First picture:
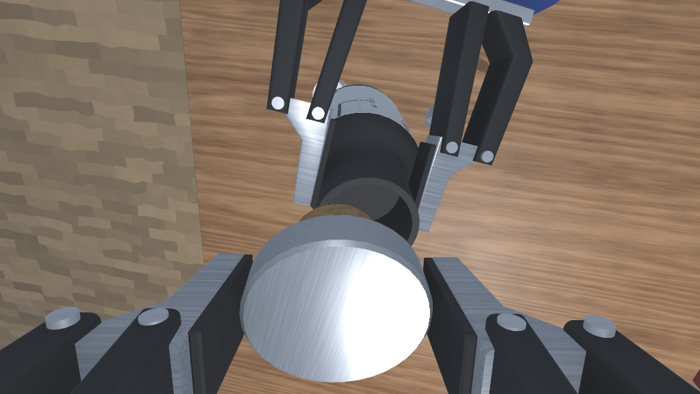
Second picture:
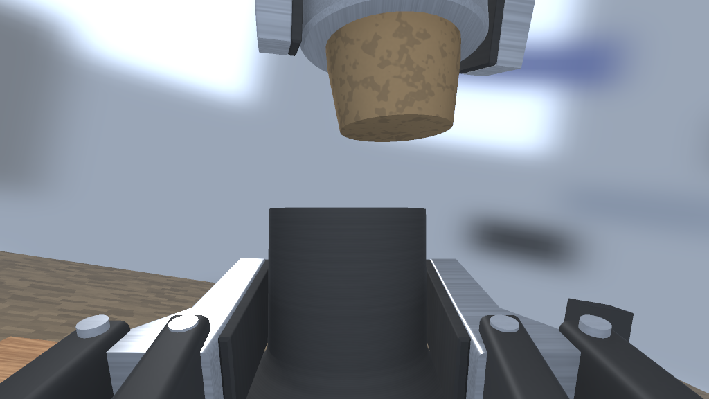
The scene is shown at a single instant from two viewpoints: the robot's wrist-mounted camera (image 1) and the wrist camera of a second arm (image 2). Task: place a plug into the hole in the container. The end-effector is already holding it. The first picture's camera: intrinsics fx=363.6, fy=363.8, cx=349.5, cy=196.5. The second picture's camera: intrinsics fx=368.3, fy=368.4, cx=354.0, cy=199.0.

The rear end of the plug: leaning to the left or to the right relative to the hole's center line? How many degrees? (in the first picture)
right, 2 degrees
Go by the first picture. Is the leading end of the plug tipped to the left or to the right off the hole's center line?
left
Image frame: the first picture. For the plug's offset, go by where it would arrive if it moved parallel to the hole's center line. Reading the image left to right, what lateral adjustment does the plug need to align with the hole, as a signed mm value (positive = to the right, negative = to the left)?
+10.5 mm
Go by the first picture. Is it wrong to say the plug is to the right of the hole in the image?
Yes
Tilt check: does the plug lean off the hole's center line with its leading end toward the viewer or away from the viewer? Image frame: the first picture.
toward
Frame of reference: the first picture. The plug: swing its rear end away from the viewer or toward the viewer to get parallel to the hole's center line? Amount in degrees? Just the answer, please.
toward, 2 degrees
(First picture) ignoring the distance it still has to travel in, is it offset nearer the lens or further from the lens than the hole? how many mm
nearer the lens, 6.0 mm
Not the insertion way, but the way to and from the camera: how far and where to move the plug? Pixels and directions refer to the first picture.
6.0 mm farther from the camera
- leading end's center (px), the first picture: (336,242)
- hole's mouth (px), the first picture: (366,225)
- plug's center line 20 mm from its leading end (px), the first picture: (336,285)
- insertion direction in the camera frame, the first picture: [-0.01, -0.44, 0.90]
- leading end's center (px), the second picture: (395,130)
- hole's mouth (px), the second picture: (347,208)
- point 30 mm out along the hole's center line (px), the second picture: (347,90)
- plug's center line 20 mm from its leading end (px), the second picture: (392,50)
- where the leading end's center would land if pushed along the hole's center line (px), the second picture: (395,208)
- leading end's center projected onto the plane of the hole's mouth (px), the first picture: (337,212)
